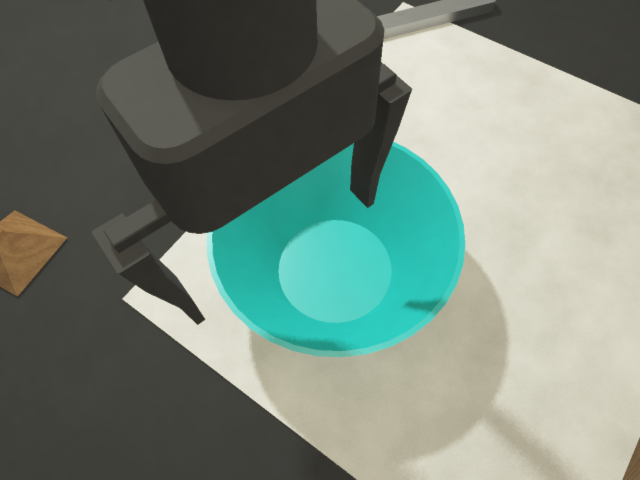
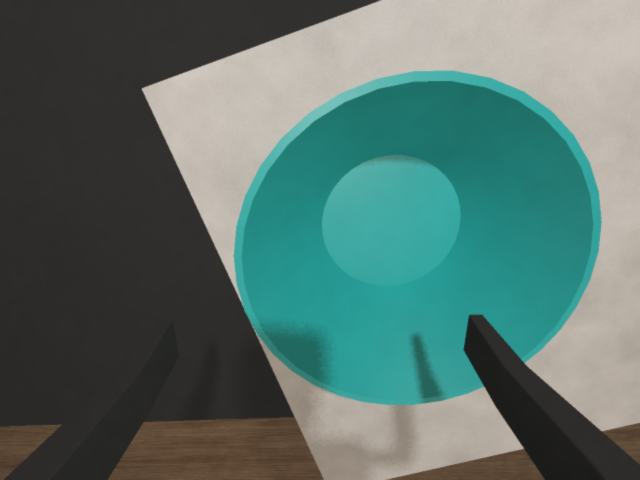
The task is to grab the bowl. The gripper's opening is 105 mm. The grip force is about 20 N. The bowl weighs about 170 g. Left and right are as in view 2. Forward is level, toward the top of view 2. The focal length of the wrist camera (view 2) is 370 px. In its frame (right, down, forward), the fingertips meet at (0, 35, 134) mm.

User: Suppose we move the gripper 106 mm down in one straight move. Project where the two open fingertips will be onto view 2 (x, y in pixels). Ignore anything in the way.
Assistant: (235, 233) and (402, 230)

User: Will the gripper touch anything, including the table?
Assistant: Yes

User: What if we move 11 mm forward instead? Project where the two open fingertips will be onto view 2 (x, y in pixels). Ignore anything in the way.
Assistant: (171, 313) and (470, 307)

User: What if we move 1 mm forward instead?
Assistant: (175, 335) and (466, 329)
